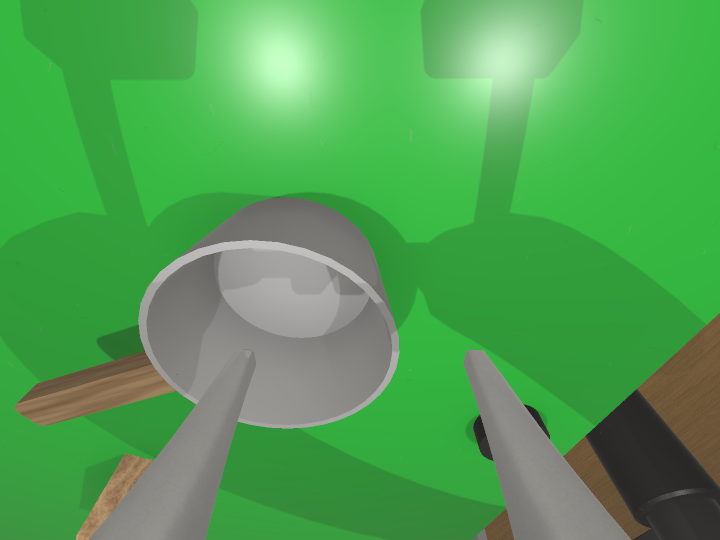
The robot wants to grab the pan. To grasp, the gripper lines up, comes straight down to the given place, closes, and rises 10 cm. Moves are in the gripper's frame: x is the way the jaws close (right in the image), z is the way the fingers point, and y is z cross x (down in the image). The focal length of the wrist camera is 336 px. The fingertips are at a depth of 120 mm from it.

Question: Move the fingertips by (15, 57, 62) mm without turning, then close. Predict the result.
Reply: It swings in the fingers, since they grip too far from its center of mass.
